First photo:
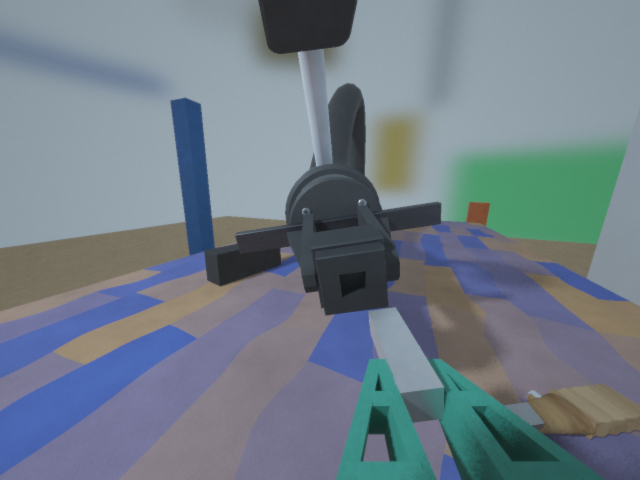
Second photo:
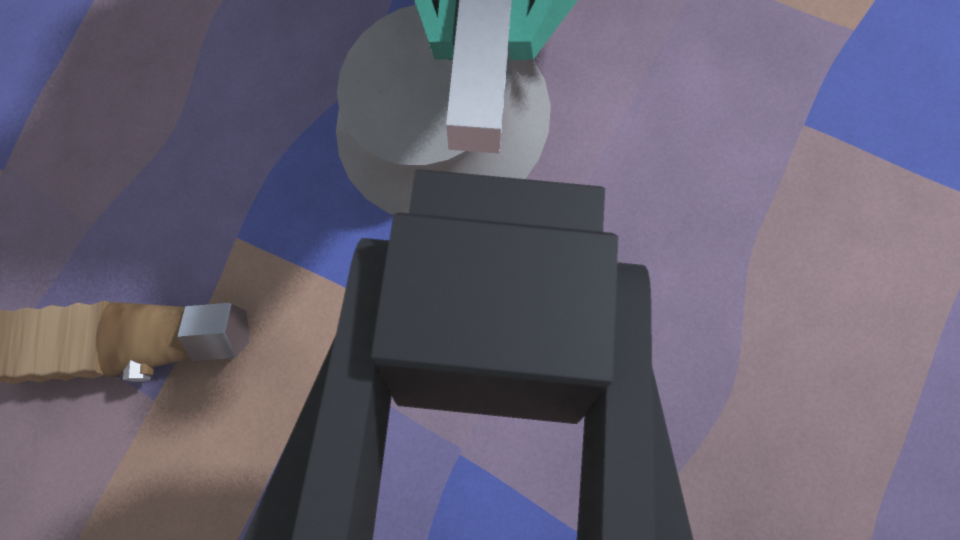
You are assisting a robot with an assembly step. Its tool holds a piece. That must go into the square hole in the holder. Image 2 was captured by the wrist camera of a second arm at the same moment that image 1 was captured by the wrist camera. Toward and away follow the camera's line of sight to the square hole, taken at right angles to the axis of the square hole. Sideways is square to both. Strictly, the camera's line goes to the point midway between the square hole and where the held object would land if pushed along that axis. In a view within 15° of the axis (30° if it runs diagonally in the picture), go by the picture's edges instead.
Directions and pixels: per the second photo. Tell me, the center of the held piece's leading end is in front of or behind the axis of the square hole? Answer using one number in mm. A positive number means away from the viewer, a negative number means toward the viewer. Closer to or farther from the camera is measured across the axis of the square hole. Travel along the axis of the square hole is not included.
4.8
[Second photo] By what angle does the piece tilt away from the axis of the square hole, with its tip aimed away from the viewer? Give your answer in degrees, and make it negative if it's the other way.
3
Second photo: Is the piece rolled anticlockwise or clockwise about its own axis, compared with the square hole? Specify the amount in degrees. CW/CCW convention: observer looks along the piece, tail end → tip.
0 degrees
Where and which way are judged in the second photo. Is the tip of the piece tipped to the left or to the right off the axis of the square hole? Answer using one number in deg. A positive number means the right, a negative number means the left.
1
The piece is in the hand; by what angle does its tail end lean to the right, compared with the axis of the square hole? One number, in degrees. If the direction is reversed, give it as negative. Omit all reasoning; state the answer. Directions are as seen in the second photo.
-1
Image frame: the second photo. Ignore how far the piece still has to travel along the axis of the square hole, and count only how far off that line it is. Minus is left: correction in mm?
5.5 mm
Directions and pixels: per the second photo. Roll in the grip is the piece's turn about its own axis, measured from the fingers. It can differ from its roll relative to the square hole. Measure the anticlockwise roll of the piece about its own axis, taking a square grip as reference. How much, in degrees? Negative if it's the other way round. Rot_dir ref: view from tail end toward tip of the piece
9
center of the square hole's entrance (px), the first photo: [353, 284]
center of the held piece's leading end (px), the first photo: [382, 320]
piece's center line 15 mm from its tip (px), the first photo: [403, 364]
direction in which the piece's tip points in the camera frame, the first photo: [-0.02, -0.29, 0.96]
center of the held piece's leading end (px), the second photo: [473, 139]
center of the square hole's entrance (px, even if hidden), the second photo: [506, 215]
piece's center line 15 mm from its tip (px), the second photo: [482, 49]
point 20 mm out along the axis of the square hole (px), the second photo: [518, 85]
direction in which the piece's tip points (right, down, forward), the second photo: [-0.08, 0.95, -0.30]
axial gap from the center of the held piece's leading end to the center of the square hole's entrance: 13.5 mm
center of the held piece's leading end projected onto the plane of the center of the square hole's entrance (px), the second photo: [463, 226]
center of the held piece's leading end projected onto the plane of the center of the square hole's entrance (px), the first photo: [371, 294]
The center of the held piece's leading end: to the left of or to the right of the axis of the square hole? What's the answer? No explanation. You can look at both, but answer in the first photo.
right
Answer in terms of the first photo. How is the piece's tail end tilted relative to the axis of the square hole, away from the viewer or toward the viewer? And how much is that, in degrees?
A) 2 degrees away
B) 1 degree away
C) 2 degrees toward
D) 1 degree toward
C
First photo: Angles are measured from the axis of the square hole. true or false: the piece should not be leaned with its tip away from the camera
true
